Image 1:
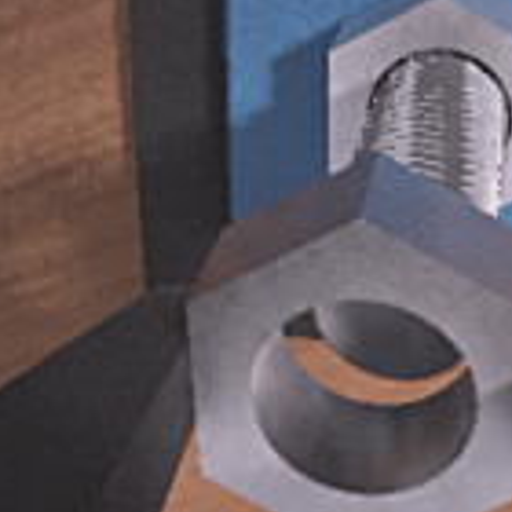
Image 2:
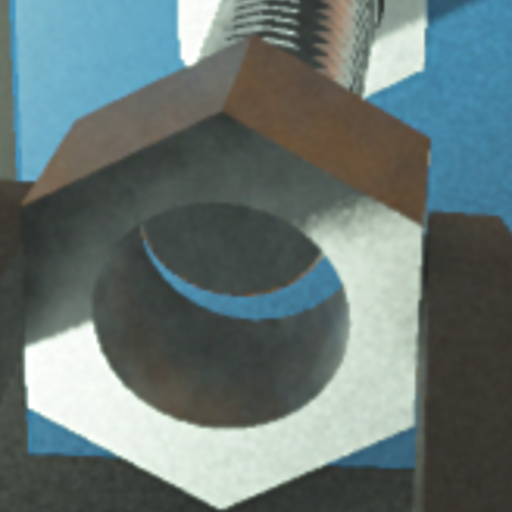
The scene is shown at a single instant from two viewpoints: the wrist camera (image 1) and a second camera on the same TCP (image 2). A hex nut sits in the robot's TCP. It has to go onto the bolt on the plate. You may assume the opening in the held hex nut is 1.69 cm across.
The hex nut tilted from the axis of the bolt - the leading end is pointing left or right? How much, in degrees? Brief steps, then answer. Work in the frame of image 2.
Leading end at (253, 219)
10 mm back along its center line: (230, 290)
If it were straight, that would be at (232, 290)
The difference has a component of 2.2 px left
At about 14.91 px/mm, that's 2.2 / 14.91 = 0.1 mm
Its back end leans asin(0.1 / 10) = 1° that way, so its leading end points right
Answer: Right, 1 degree

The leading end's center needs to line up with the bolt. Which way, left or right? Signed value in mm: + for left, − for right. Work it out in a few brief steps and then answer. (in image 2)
Leading end at (253, 219), bolt at (236, 209)
Gap along the axis ≈ 1.8 mm
Pushed straight on, it lands at (256, 207)
Its miss has a component of 19.1 px right
Scale that way ≈ 13.44 px/mm
Offset = 19.1 / 13.44 = 1.4 mm
Answer: 1.4

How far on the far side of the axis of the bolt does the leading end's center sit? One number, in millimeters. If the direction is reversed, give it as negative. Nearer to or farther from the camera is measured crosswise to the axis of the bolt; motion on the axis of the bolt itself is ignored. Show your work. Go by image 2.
Image 2: leading end at (253, 219), bolt at (236, 209)
Image 1: leading end at (380, 316), bolt at (400, 305)
Let g be the gap along the axis, d the offset away from image 2's camera, and s the offset to the right in image 2
s ≈ 1.4 mm
In image 2 it looks 0.3 mm out along the axis: 0.48 g + 0.87 d - 0.01 s = 0.3
In image 1 it looks 1.3 mm out along the axis: 0.47 g - 0.88 d - 0.07 s = 1.3
Solving: g = 1.8 mm, d = -0.6 mm
Answer: -0.6
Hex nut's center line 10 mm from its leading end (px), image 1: (368, 377)
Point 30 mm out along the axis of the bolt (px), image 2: (156, 462)
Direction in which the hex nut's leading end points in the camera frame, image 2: [0.00, -0.30, 0.95]
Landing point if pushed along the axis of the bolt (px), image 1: (382, 306)
